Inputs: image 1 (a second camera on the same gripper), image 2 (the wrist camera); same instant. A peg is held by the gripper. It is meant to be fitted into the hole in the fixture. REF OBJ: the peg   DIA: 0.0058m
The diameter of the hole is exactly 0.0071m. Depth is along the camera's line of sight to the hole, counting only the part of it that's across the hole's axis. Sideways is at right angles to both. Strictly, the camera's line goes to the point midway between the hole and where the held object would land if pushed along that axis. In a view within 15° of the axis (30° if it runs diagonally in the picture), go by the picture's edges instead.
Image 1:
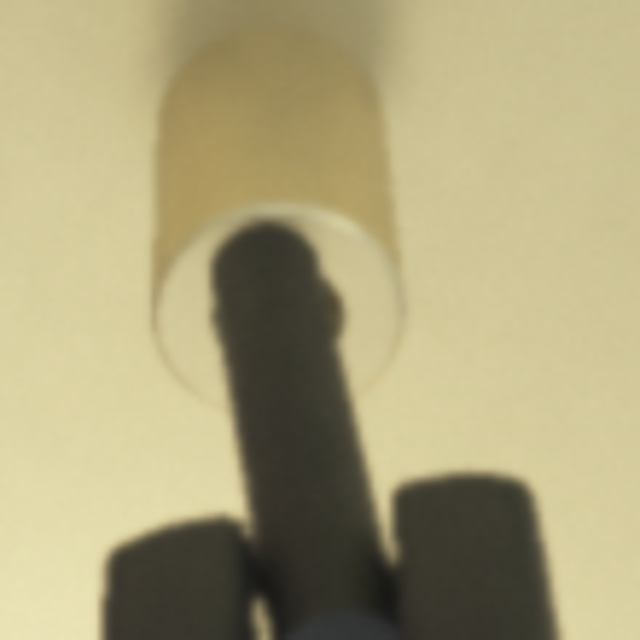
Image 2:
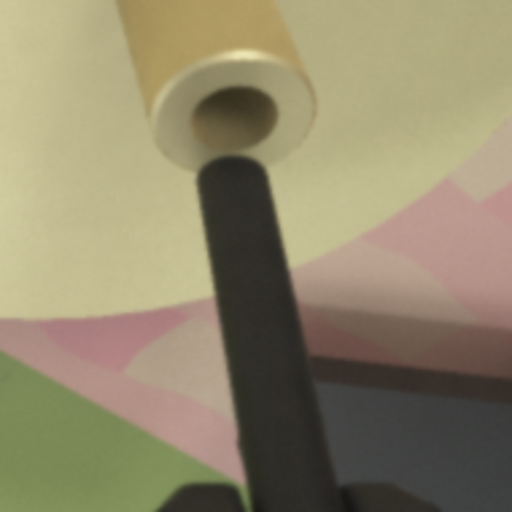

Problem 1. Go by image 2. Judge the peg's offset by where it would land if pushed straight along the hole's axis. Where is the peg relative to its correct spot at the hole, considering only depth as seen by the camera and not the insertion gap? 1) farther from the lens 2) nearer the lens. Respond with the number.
1
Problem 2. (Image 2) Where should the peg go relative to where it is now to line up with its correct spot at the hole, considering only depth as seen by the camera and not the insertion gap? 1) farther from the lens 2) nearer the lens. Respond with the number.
2
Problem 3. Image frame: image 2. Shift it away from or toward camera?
Toward
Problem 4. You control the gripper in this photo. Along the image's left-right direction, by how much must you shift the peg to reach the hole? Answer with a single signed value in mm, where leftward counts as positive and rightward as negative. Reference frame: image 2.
-1.7 mm
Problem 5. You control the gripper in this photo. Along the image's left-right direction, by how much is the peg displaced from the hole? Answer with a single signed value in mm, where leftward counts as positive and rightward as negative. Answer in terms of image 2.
+1.7 mm
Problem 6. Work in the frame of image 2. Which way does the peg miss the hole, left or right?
left
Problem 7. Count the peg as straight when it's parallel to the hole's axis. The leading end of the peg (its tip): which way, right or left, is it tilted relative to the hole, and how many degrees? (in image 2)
Right, 5.3°
